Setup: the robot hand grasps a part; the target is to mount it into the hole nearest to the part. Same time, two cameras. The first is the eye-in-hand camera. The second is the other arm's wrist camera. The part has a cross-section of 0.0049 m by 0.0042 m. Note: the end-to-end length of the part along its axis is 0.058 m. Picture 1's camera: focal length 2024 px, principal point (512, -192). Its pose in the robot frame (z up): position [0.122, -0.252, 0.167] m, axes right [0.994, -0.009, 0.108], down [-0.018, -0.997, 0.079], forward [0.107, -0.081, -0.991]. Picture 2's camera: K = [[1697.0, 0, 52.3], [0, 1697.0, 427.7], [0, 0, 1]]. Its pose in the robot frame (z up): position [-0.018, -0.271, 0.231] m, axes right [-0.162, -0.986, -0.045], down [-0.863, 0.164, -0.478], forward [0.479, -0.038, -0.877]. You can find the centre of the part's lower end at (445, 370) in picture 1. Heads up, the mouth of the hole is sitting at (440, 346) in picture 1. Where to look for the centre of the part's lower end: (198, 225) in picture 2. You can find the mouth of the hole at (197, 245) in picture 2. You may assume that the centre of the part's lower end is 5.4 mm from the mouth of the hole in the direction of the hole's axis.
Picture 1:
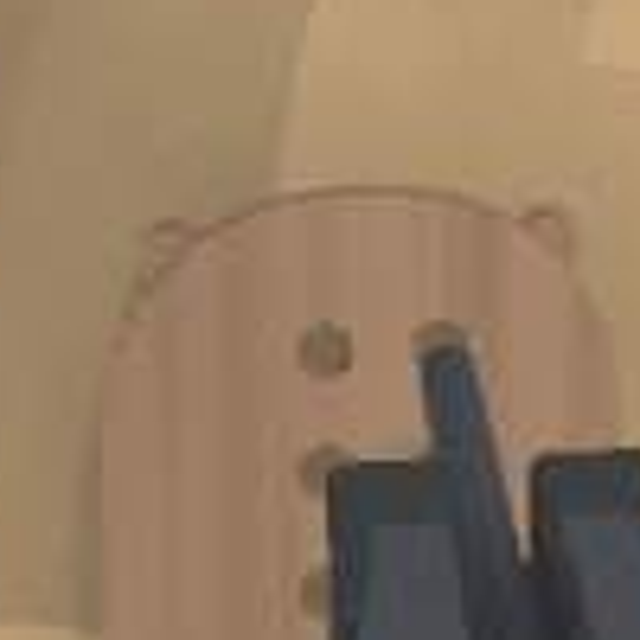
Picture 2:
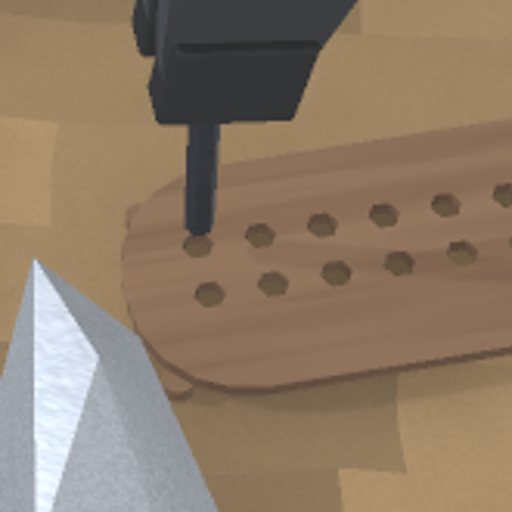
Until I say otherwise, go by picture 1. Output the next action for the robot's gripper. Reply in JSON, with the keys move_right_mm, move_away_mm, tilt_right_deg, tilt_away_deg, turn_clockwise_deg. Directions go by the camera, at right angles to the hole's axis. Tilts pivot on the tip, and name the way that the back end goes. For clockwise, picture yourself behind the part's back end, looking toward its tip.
{"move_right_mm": 0.0, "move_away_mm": 0.0, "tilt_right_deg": 0, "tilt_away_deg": 0, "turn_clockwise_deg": 0}
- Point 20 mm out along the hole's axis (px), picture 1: (460, 441)
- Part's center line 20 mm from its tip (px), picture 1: (467, 472)
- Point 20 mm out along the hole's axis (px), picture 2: (201, 169)
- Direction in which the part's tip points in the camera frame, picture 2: [0.05, 0.48, 0.88]
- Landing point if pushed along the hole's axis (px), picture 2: (197, 245)
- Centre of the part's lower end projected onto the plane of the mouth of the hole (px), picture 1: (440, 346)
